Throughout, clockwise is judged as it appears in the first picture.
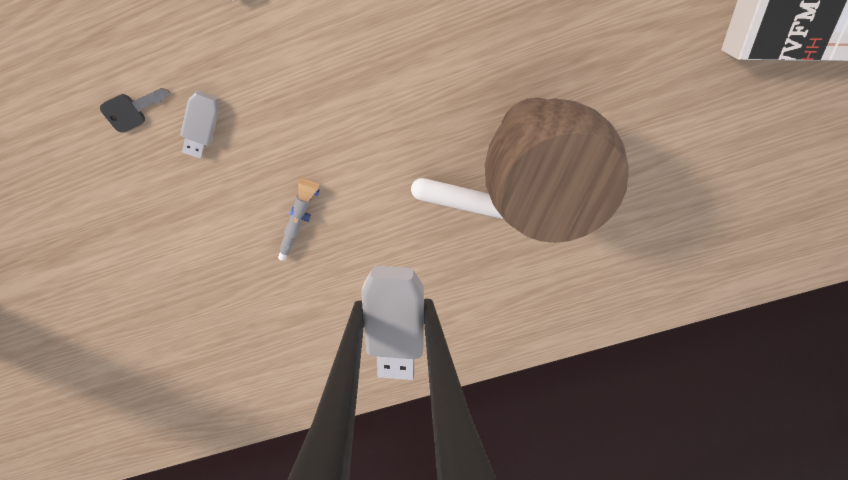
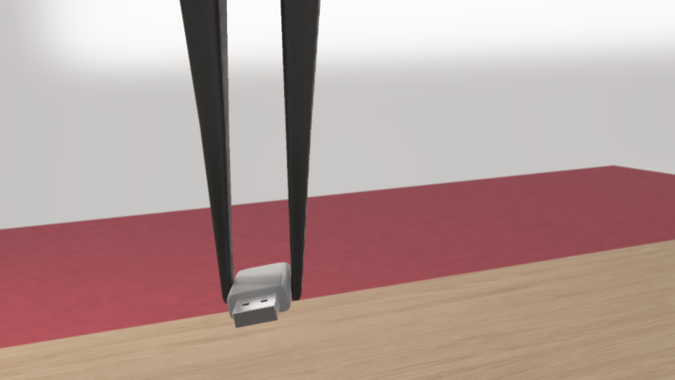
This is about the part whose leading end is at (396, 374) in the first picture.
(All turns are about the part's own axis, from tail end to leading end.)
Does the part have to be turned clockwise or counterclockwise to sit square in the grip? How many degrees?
counterclockwise, 9 degrees
